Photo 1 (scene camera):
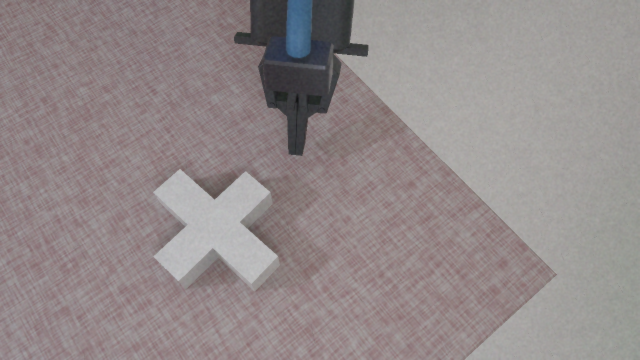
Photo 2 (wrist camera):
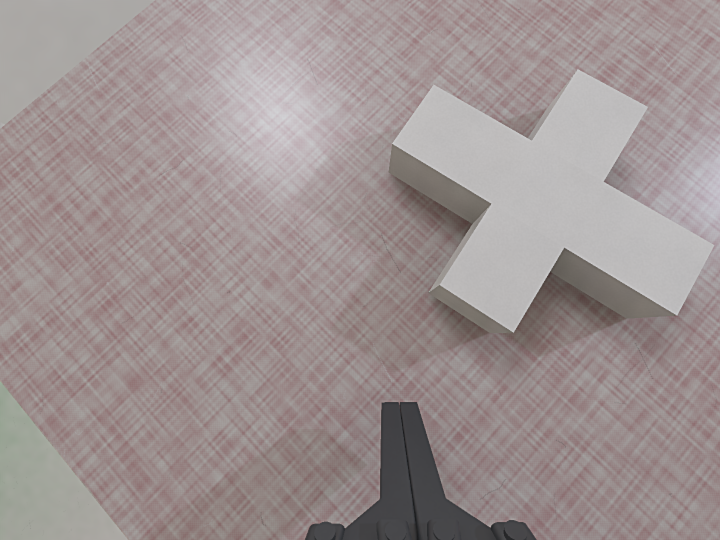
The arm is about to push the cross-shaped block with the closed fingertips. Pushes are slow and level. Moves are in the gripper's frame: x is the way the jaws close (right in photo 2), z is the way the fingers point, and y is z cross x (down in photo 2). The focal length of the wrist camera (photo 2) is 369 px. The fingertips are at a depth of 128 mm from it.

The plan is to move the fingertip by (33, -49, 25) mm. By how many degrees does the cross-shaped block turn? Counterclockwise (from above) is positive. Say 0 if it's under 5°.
0

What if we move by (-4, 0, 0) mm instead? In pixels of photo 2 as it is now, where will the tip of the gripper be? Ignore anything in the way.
(387, 428)

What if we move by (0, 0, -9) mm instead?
(401, 446)
